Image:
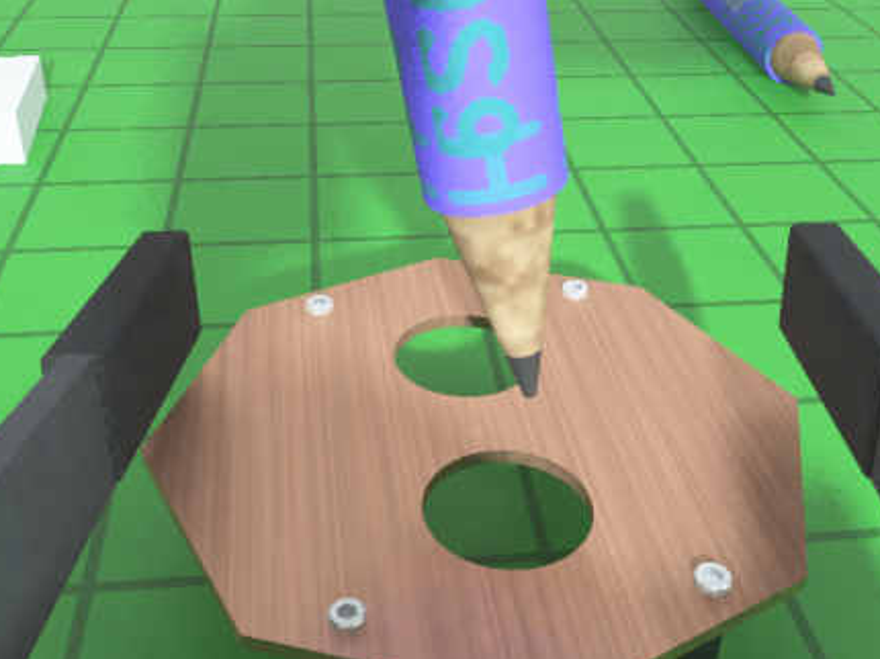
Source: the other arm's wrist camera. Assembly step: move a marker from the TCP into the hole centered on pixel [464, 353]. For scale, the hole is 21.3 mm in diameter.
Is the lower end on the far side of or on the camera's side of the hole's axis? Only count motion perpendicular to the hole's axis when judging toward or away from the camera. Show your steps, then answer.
Lower end at (530, 394), hole at (464, 353)
Gap along the axis ≈ 7.6 mm
Pushed straight in, it lands at (526, 439)
Its miss has a component of 81.9 px towards the camera
Scale that way ≈ 4.28 px/mm
Offset = 81.9 / 4.28 = 19.1 mm
So: Camera's side

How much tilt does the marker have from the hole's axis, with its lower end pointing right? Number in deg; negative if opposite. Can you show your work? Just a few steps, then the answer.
Lower end at (530, 394)
30 mm back along its center line: (495, 184)
If it were straight, that would be at (546, 186)
The difference has a component of 51.4 px left
At about 8.64 px/mm, that's 51.4 / 8.64 = 5.9 mm
Its upper end leans asin(5.9 / 30) = 11° that way, so its lower end points right
So: +11

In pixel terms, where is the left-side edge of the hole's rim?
(393, 349)

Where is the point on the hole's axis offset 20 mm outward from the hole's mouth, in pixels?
(469, 236)

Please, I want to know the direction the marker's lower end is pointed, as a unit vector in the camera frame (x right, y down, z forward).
[0.17, 0.86, 0.48]
